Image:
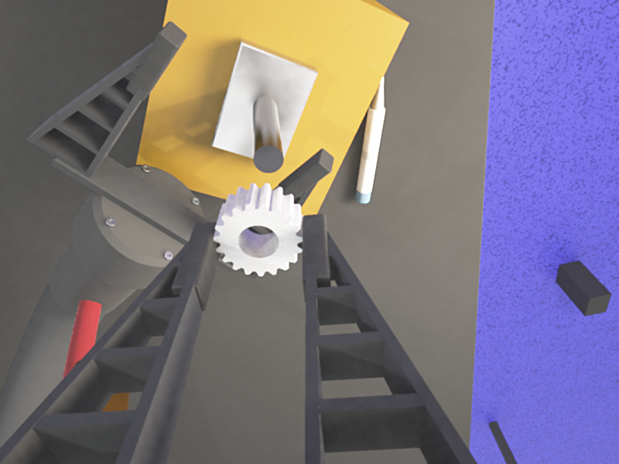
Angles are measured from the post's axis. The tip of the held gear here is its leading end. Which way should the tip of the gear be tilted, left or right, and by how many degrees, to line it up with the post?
Left, 6 degrees
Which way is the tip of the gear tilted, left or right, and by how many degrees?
Right, 6 degrees
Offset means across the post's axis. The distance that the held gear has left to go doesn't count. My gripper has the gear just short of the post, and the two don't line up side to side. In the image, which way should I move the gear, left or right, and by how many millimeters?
Right, 4 mm
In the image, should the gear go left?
No
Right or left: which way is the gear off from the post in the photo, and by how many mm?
Left, 4 mm
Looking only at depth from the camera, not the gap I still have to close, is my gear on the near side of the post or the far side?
It's on the far side.
